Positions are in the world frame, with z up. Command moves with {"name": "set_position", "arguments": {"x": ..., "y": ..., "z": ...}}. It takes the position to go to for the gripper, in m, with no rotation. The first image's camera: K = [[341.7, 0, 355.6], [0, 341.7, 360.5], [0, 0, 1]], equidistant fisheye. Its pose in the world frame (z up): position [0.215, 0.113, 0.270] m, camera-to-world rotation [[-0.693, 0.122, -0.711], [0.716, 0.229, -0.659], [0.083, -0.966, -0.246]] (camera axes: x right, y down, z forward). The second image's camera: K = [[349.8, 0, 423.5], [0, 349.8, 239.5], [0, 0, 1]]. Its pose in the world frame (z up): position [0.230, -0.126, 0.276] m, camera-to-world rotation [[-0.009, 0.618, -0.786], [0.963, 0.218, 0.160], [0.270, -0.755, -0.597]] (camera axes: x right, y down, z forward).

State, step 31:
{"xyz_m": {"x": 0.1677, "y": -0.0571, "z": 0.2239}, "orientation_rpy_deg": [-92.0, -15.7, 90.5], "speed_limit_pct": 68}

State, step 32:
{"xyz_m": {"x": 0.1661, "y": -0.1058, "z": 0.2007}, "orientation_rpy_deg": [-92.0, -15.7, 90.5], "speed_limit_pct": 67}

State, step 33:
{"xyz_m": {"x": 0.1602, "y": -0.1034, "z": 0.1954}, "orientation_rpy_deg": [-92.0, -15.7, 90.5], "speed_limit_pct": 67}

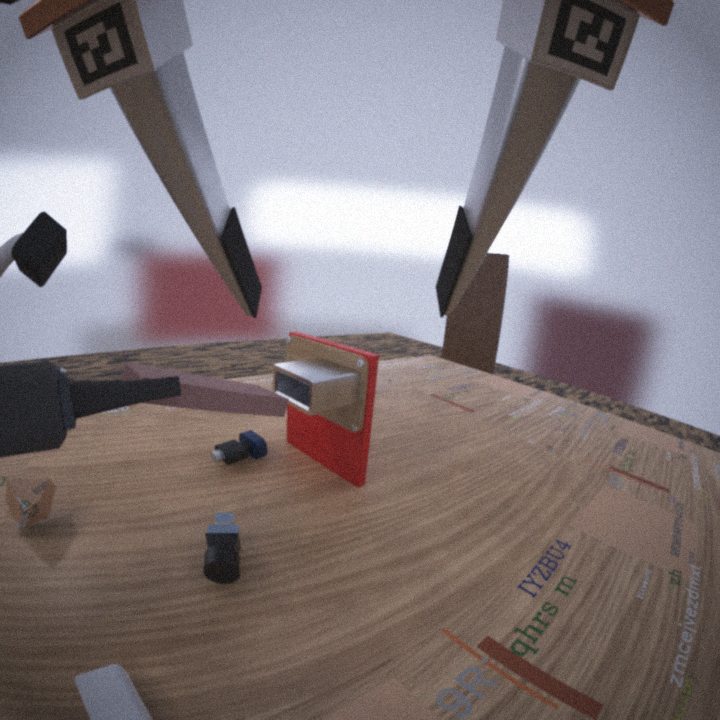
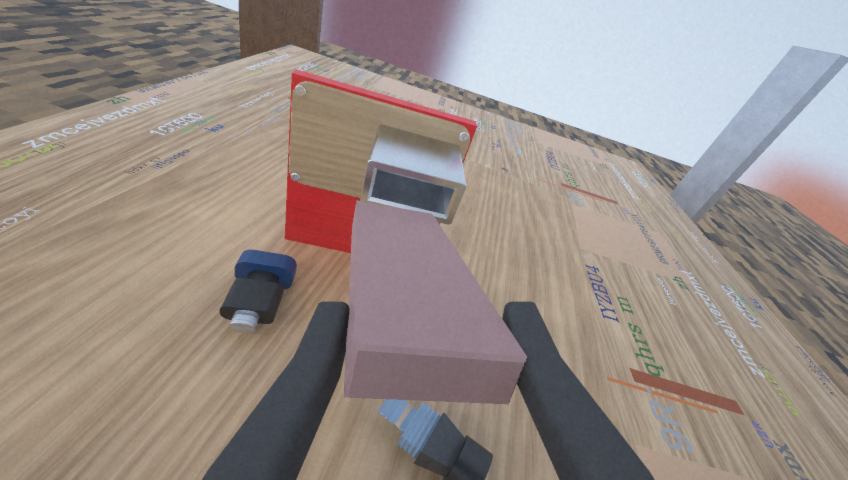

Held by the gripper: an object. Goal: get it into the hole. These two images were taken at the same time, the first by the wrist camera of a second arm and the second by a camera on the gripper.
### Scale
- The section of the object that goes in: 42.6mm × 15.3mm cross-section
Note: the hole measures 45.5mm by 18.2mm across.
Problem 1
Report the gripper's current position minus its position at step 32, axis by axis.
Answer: {"x": -0.0059, "y": 0.0024, "z": -0.0053}
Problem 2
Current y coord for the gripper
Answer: -0.1034
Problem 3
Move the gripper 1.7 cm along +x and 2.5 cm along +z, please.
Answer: {"name": "set_position", "arguments": {"x": 0.1772, "y": -0.1034, "z": 0.2204}}
